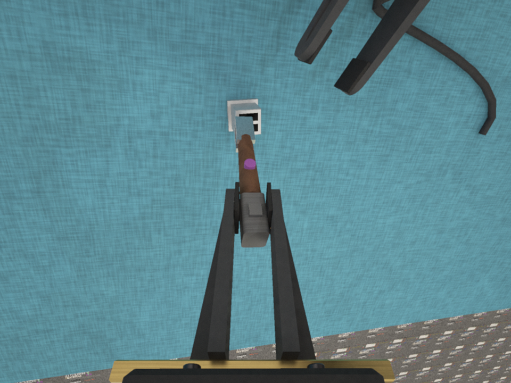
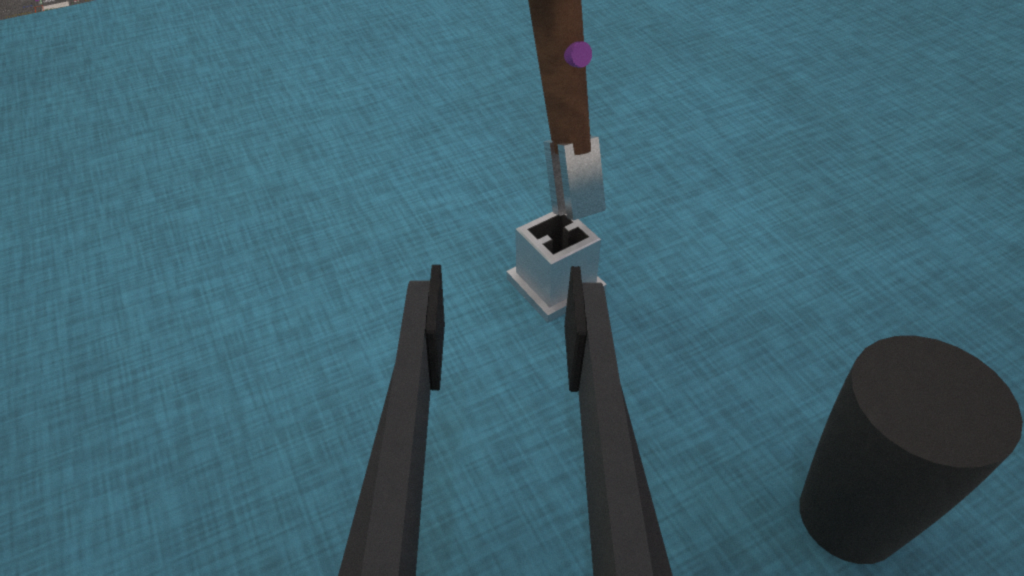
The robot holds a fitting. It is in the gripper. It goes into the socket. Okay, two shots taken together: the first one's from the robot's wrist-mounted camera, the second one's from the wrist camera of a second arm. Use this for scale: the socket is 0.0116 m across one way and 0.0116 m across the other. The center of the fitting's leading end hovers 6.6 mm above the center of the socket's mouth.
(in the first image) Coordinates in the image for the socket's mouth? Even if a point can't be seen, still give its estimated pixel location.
[248, 122]

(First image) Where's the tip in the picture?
[242, 122]

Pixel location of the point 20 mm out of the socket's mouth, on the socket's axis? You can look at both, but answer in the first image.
[256, 132]

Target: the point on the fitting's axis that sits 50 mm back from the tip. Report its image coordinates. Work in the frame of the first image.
[249, 189]

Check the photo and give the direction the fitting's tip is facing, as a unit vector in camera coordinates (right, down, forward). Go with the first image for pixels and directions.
[-0.09, -0.81, 0.58]

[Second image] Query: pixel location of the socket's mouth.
[558, 233]

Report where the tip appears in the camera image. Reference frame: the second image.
[579, 212]

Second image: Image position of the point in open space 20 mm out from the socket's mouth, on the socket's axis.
[560, 174]

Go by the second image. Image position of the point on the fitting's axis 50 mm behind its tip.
[555, 12]

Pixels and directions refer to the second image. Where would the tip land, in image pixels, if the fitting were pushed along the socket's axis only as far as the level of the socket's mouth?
[577, 230]

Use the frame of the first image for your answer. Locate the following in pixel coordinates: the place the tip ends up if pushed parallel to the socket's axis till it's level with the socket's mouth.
[240, 119]

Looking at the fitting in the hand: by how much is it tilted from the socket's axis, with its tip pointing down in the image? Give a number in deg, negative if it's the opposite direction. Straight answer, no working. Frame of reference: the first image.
-25

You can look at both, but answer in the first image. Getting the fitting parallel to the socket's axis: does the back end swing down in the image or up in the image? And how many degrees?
up, 25 degrees

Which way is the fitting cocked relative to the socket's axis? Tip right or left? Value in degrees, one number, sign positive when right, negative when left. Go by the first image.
7

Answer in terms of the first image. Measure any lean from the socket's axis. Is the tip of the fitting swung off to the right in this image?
Yes.

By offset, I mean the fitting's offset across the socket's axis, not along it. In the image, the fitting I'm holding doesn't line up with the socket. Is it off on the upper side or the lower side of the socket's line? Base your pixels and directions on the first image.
upper

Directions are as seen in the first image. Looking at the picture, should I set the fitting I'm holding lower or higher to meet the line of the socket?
lower

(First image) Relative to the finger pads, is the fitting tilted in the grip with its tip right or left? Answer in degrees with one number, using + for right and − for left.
-5

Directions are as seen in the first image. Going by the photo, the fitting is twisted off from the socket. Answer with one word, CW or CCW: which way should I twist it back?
CCW

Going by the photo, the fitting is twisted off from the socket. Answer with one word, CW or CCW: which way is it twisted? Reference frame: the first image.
CW

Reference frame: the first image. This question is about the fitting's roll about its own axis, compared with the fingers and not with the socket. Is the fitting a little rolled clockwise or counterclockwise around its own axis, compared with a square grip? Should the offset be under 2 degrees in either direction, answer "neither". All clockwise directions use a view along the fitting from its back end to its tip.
clockwise

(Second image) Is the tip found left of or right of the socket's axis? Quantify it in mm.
right, 5.3 mm
